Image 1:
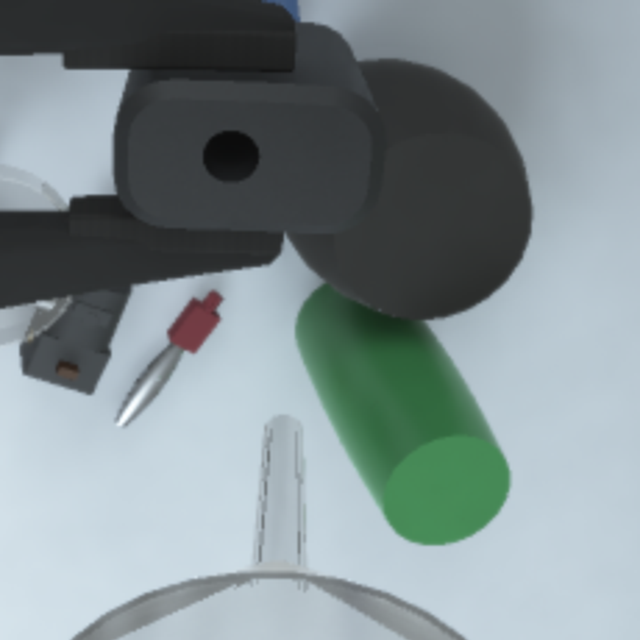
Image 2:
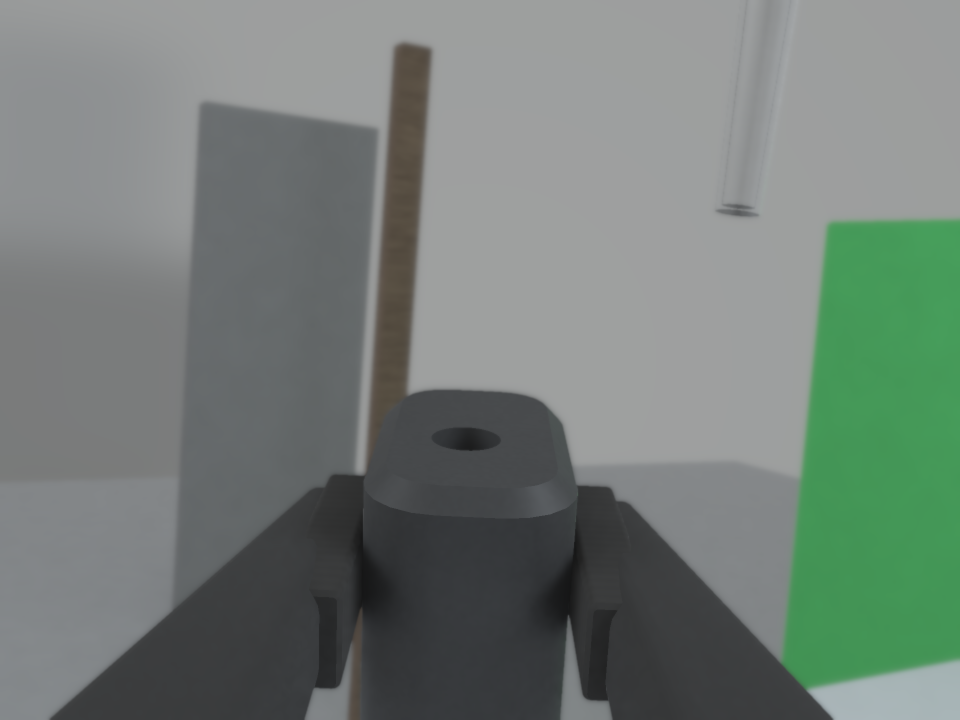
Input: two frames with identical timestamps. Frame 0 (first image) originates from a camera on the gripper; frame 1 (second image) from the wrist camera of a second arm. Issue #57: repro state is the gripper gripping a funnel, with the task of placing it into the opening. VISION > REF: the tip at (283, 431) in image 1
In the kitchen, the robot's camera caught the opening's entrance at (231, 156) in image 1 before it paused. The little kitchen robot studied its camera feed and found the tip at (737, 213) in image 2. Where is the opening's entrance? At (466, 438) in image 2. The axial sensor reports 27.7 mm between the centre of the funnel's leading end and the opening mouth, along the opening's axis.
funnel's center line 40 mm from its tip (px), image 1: (277, 608)
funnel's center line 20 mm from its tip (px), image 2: (762, 41)
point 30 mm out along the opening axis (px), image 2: (477, 188)
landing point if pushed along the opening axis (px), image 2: (713, 427)
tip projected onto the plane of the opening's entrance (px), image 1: (276, 345)

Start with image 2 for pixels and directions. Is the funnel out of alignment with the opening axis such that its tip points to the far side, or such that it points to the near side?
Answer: far side

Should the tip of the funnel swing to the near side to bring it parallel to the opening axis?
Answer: yes

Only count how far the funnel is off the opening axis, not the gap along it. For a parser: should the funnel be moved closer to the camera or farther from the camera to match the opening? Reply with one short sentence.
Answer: It should be moved closer to the camera.

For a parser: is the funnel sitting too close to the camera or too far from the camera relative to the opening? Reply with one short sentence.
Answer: It is too far from the camera.

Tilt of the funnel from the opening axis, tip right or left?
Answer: left
